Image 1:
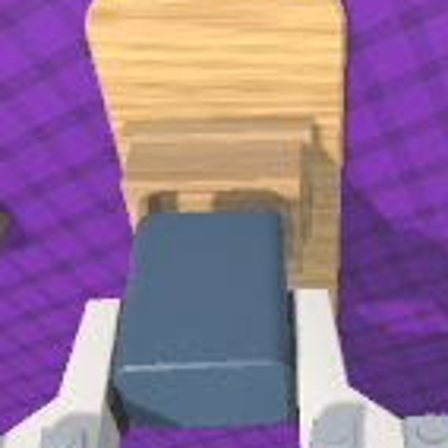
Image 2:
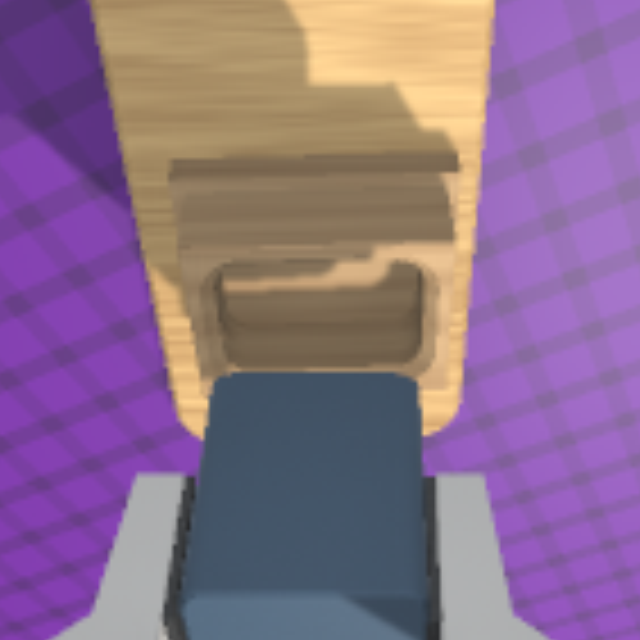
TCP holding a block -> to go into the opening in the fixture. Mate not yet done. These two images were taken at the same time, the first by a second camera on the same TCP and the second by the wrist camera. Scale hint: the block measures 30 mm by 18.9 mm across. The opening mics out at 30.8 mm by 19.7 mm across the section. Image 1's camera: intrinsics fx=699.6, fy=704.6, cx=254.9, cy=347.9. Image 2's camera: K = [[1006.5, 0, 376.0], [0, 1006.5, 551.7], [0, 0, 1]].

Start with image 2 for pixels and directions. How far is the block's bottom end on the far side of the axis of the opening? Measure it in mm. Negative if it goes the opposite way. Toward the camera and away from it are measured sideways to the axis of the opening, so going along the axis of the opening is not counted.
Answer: 7.5

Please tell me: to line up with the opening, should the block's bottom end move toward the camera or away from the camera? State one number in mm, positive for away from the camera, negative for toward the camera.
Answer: -7.5

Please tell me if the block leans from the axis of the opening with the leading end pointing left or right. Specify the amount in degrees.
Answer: right, 3.1 degrees

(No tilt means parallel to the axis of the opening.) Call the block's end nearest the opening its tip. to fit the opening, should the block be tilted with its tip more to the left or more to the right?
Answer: left

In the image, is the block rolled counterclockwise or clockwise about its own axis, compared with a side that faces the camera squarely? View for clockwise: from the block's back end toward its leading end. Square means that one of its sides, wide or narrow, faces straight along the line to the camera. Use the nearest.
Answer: counterclockwise
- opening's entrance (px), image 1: (216, 231)
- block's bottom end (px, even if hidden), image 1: (213, 243)
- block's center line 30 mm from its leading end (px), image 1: (207, 357)
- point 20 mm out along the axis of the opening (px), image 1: (208, 296)
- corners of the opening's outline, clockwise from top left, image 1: (142, 199), (282, 196), (285, 261), (158, 263)
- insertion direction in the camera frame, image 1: [0.05, -0.78, 0.62]
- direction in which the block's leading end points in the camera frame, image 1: [0.00, -0.78, 0.62]
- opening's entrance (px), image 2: (321, 326)
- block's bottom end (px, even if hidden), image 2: (317, 418)
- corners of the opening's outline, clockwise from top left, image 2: (209, 274), (426, 267), (422, 373), (226, 380)
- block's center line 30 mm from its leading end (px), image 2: (309, 580)
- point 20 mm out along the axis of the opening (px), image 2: (324, 419)
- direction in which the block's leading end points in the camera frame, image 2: [0.00, -0.78, 0.62]
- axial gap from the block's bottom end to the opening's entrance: 12.0 mm
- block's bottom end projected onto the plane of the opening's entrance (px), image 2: (316, 365)
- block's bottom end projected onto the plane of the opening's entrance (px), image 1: (218, 205)

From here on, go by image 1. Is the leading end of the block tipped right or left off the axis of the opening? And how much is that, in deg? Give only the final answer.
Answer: left, 3.0 degrees

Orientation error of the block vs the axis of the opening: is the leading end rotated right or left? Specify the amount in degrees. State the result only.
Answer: left, 3.0 degrees
